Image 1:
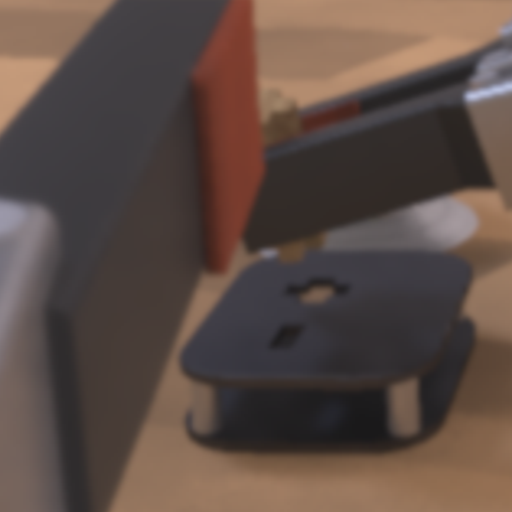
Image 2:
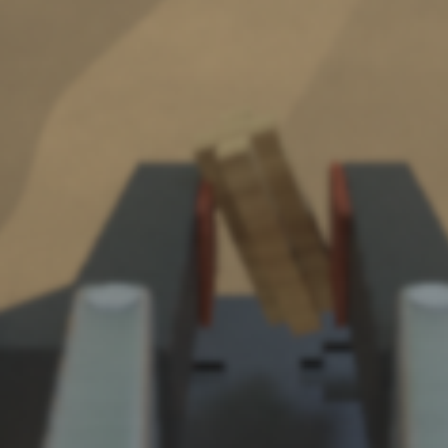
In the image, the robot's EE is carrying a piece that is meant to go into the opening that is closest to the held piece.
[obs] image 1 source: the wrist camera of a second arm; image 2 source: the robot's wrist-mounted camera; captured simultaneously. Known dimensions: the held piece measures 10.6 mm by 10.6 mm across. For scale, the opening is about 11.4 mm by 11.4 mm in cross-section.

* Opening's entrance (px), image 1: (316, 289)
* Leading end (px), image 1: (296, 243)
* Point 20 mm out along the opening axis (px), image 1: (308, 182)
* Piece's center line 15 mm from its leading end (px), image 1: (278, 173)
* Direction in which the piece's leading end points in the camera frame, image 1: [0.13, 0.83, 0.54]
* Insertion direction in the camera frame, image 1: [0.04, 0.96, 0.27]
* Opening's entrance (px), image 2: (341, 370)
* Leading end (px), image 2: (307, 307)
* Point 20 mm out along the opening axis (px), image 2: (343, 260)
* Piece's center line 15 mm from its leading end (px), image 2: (271, 221)
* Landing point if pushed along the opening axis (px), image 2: (307, 362)
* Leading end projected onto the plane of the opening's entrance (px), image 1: (301, 299)

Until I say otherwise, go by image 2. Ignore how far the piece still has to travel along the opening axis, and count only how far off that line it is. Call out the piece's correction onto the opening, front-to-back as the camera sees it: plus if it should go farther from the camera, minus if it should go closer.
-1.6 mm

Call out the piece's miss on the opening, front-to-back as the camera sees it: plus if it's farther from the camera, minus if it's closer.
+1.6 mm

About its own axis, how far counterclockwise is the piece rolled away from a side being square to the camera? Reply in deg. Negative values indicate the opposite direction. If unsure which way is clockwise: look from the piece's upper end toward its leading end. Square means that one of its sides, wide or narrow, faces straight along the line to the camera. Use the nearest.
-13

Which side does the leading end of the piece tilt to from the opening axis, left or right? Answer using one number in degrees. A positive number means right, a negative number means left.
18

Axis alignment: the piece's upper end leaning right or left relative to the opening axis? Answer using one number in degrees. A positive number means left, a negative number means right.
18

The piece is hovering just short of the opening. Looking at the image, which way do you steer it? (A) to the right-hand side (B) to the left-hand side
A

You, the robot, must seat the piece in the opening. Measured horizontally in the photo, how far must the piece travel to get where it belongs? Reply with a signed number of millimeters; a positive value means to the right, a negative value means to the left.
+4.7 mm
